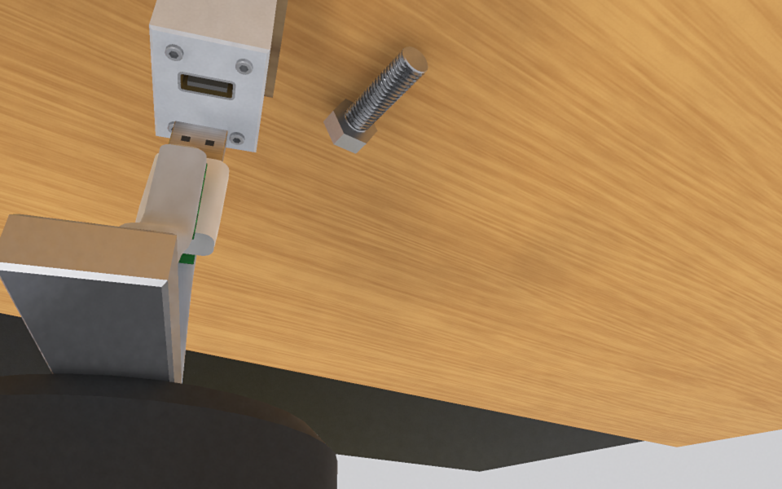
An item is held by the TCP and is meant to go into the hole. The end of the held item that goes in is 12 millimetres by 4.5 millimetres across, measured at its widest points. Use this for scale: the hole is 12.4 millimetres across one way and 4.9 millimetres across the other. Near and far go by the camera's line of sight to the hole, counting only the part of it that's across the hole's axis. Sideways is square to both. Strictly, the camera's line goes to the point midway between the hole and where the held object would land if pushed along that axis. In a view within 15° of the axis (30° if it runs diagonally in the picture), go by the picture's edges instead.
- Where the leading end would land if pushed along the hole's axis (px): [209, 91]
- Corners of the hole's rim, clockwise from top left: [180, 73], [233, 83], [232, 98], [180, 88]
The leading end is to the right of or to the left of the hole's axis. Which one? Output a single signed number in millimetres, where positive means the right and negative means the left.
1.0
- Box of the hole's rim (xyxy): [180, 73, 233, 98]
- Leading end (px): [201, 132]
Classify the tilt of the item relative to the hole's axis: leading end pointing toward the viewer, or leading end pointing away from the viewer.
Away
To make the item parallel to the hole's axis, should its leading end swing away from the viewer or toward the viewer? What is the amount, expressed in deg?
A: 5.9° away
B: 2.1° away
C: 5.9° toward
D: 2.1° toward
C
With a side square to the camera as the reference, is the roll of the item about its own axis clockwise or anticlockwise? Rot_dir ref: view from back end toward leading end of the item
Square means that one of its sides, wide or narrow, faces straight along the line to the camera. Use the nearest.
Anticlockwise
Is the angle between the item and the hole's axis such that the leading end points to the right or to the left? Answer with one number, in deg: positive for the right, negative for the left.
1.5
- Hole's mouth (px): [206, 86]
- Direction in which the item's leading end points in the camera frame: [-0.04, -0.77, 0.64]
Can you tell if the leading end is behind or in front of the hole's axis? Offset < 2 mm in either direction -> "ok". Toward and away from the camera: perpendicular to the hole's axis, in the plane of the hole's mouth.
ok
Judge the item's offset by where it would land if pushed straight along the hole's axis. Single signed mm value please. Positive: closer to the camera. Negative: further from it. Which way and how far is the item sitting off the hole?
-1.4
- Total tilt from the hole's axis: 6.1°
